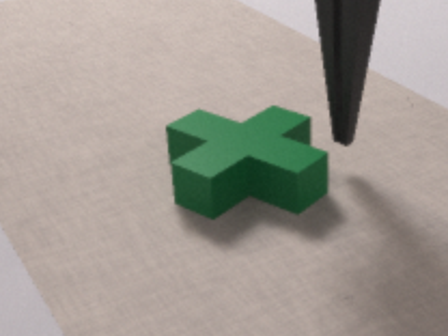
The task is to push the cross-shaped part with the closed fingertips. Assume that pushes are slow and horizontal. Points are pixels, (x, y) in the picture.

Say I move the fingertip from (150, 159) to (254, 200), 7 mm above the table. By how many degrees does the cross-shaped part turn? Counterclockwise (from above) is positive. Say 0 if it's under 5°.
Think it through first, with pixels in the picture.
In the picture, it goes mostly right.
The center of mass is at (245, 158). Projected to the push's height, it's at (245, 164).
The push's line passes below the center of mass.
Pushing right, below the center of mass, turns it counterclockwise.
Answer: 48
